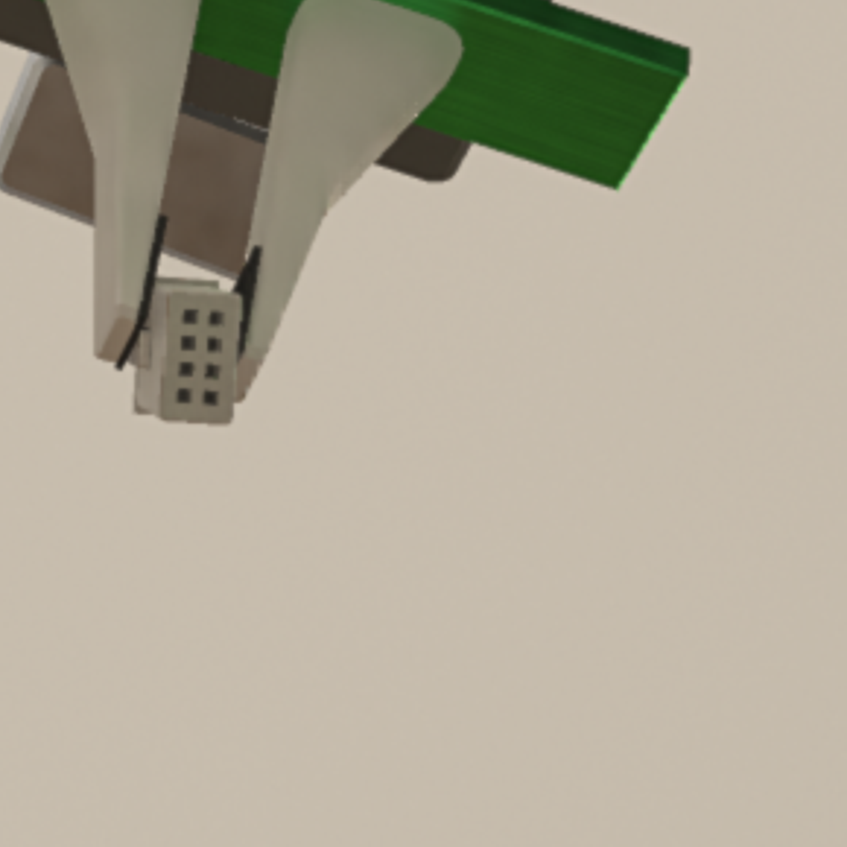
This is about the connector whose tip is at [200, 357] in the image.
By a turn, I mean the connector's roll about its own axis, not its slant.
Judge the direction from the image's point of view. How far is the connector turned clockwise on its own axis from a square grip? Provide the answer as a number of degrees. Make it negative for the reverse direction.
-14
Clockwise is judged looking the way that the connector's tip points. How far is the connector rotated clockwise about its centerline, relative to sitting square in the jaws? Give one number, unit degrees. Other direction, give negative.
14
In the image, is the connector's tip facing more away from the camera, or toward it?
Toward
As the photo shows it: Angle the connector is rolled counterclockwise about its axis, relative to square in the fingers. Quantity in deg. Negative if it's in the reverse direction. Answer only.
14
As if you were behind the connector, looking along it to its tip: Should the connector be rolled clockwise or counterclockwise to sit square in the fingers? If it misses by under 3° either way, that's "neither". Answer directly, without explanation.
Counterclockwise
